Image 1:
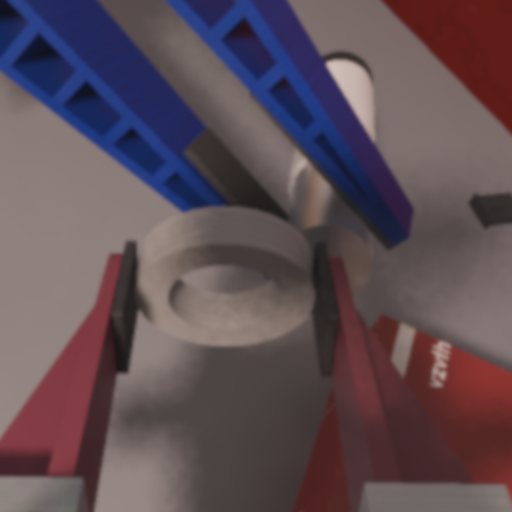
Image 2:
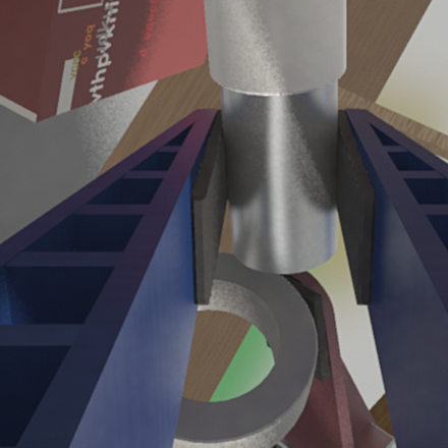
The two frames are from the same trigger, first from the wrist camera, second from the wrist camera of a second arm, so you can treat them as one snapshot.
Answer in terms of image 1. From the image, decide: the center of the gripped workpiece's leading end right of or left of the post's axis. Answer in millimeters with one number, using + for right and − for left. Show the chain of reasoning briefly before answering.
Leading end at (225, 262), post at (326, 263)
Gap along the axis ≈ 6.6 mm
Pushed straight on, it lands at (230, 244)
Its miss has a component of 98.2 px left
Scale that way ≈ 5.0 px/mm
Offset = 98.2 / 5.0 = 19.6 mm
Answer: -19.6
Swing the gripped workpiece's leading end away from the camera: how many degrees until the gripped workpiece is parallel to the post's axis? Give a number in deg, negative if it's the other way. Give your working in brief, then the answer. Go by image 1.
If it were straight, the gripped workpiece would be seen about 35° from end-on
It's seen about 53° from end-on
Its tail end leans 53 - 35 = 18° away from the camera, so its leading end points toward the camera
Answer: +18
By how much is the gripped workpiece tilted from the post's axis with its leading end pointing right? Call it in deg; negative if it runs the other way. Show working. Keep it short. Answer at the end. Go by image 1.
Leading end at (225, 262)
10 mm back along its center line: (224, 305)
If it were straight, that would be at (216, 292)
The difference has a component of 9.5 px right
At about 5.42 px/mm, that's 9.5 / 5.42 = 1.8 mm
Its tail end leans asin(1.8 / 10) = 10° that way, so its leading end points left
Answer: -10
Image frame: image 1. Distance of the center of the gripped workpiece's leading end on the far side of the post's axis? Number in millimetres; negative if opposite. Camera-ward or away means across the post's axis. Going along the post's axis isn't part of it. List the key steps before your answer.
Image 1: leading end at (225, 262), post at (326, 263)
Image 2: leading end at (211, 336), post at (284, 243)
Let g be the gap along the axis, d the offset away from image 1's camera, and s the offset to the right in image 1
s ≈ -19.6 mm
In image 1 it looks 1.3 mm out along the axis: 0.56 g + 0.82 d + 0.1 s = 1.3
In image 2 it looks 14.0 mm out along the axis: 0.84 g - 0.34 d - 0.42 s = 14.0
Solving: g = 6.6 mm, d = -0.6 mm
Answer: -0.6
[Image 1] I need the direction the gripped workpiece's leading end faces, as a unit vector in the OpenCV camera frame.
[0.02, -0.76, 0.65]
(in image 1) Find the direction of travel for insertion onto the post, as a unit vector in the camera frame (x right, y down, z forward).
[0.17, -0.51, 0.84]
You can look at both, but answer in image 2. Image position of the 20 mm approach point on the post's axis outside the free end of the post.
(288, 336)
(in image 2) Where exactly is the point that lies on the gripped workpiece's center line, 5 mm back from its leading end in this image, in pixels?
(210, 353)
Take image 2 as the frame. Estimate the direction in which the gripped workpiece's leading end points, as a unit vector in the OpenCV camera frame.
[0.09, -0.70, -0.70]
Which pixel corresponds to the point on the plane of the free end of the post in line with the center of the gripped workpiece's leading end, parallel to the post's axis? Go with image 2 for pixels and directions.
(207, 302)
